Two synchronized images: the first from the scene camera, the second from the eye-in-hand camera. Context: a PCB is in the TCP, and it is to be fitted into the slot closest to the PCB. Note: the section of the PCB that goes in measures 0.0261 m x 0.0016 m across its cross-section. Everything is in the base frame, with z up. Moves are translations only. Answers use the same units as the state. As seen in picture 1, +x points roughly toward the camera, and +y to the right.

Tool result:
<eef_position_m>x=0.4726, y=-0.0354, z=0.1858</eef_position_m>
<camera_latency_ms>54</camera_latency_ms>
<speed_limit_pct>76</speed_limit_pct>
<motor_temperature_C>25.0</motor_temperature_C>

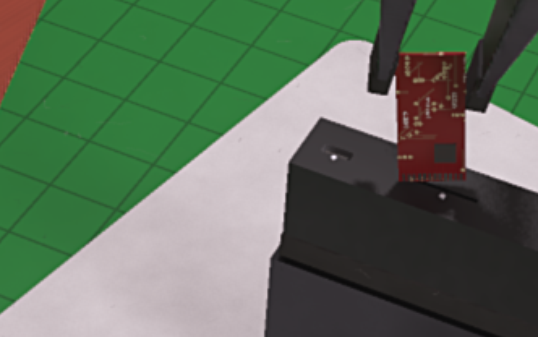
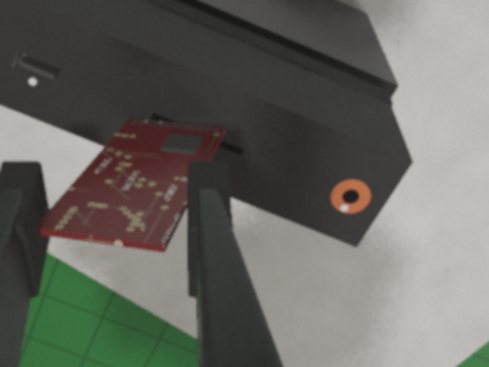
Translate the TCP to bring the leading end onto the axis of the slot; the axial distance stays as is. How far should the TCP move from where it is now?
x=0.0024, y=0.0058, z=0.0000

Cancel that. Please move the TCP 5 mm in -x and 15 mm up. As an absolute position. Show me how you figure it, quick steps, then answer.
Now at x=0.4726, y=-0.0354, z=0.1858
Move by x=-0.0050, y=0.0000, z=0.0150
x: 0.4726 - 0.0050 = 0.4676
y: -0.0354 + 0.0000 = -0.0354
z: 0.1858 + 0.0150 = 0.2008
Final answer: x=0.4676, y=-0.0354, z=0.2008
